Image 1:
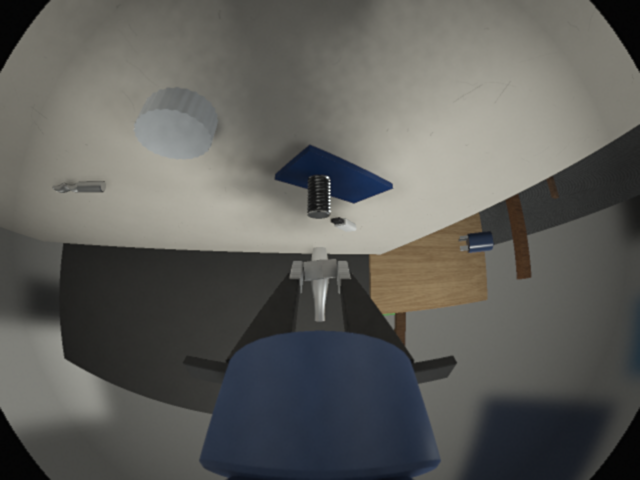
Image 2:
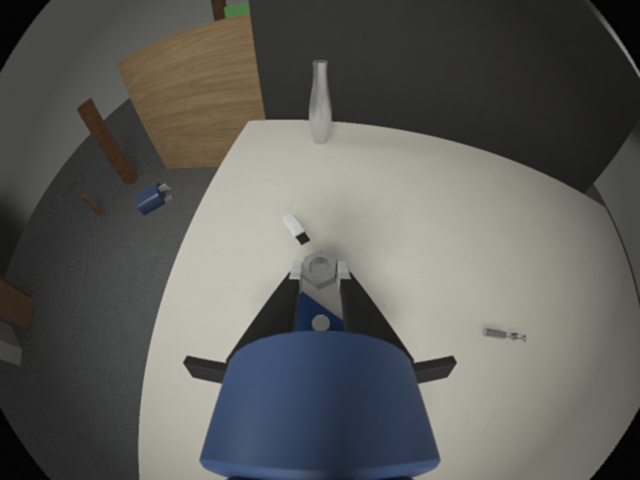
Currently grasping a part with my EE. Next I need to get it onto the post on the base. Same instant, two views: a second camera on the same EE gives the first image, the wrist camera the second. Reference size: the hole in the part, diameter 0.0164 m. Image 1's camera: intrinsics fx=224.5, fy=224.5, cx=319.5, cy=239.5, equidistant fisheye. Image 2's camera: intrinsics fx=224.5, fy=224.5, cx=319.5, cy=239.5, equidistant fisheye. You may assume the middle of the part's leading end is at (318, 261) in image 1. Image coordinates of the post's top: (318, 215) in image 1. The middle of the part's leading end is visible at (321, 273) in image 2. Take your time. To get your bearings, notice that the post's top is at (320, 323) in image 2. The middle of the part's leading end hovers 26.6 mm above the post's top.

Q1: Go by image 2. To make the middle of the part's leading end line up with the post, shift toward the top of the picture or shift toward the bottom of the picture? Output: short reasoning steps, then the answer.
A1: Leading end at (321, 273), post at (320, 323)
Gap along the axis ≈ 26.6 mm
Pushed straight on, it lands at (321, 283)
Its miss has a component of 39.5 px toward the top of the picture
Scale that way ≈ 1.06 px/mm
Offset = 39.5 / 1.06 = 37.3 mm
Answer: down

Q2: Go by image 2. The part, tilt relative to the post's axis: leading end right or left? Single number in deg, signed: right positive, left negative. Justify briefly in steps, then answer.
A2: Leading end at (321, 273)
10 mm back along its center line: (319, 268)
If it were straight, that would be at (321, 268)
The difference has a component of 1.4 px left
At about 1.28 px/mm, that's 1.4 / 1.28 = 1.1 mm
Its back end leans asin(1.1 / 10) = 6° that way, so its leading end points right
Answer: 6

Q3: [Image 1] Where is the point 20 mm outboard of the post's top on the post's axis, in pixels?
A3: (318, 245)

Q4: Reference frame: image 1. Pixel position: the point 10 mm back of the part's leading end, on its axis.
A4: (320, 274)

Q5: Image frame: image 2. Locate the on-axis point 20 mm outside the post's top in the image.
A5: (320, 319)

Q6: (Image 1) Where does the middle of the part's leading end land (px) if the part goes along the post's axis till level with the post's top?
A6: (318, 229)
